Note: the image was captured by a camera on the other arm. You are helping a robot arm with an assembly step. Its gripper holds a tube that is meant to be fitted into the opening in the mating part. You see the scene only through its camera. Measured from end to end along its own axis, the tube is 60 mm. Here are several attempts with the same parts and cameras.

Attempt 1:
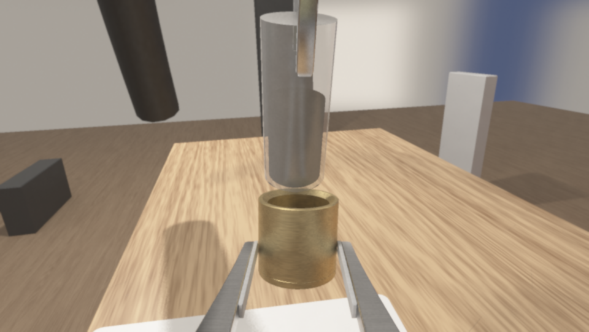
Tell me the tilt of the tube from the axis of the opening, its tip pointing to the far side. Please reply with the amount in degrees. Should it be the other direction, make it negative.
+22
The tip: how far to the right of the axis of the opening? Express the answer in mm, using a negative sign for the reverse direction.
-1.9

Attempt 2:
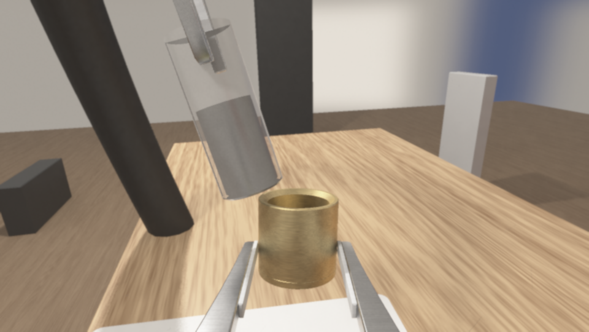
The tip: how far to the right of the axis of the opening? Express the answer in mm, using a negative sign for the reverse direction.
-17.7

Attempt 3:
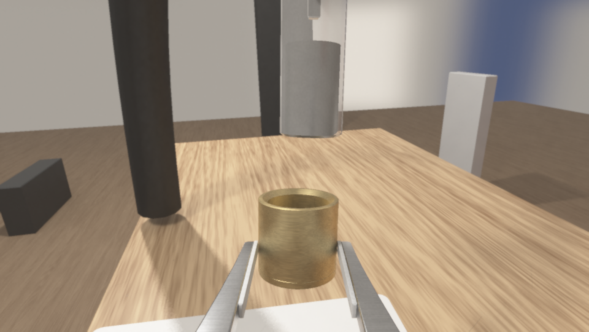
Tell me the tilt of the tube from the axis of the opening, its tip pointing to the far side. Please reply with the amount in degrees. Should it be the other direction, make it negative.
0
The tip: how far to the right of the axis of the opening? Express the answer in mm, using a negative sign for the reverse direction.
+4.4

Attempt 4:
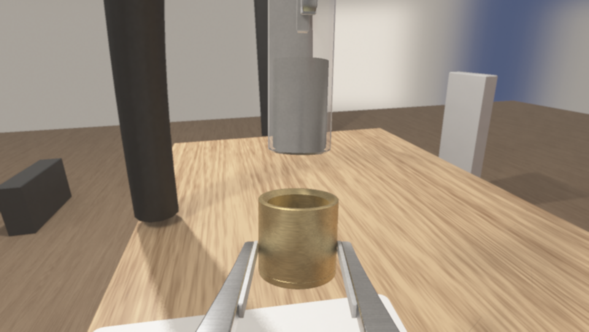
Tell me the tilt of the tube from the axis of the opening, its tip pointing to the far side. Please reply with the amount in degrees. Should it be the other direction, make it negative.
0
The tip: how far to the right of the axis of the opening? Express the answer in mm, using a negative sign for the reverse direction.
0.0

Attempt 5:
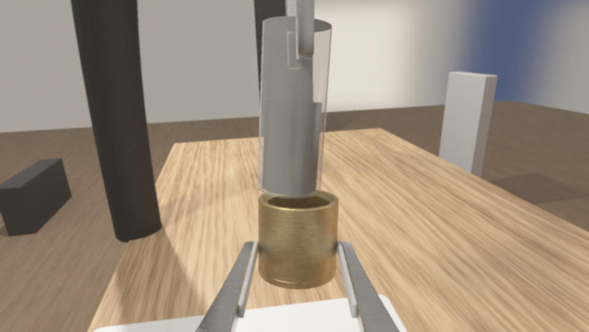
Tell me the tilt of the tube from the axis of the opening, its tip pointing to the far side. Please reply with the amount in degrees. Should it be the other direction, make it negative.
0
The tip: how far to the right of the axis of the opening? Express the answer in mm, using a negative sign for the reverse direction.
-3.8

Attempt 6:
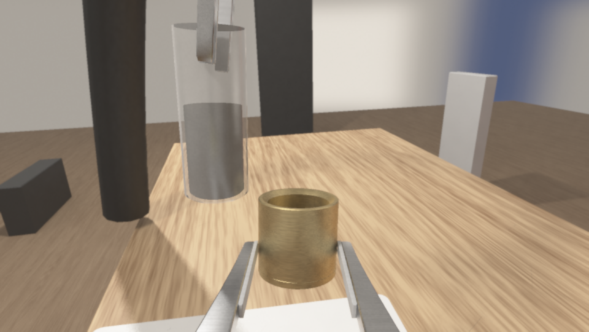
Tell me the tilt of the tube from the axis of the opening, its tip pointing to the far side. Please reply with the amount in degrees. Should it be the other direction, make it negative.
+6
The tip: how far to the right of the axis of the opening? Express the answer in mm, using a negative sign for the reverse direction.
-32.0

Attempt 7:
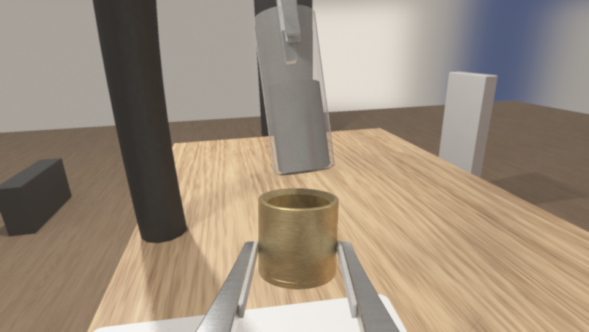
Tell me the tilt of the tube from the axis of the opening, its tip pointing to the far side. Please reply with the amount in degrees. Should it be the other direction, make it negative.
-8
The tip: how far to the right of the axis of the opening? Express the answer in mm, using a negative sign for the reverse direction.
+2.4

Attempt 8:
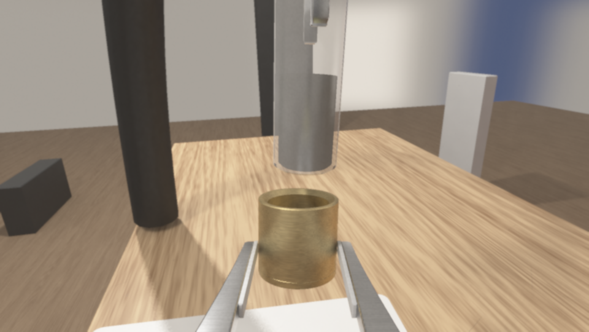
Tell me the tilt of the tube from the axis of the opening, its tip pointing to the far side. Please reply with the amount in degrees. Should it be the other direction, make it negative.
+8
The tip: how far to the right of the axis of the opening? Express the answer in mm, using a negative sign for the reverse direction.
+2.2
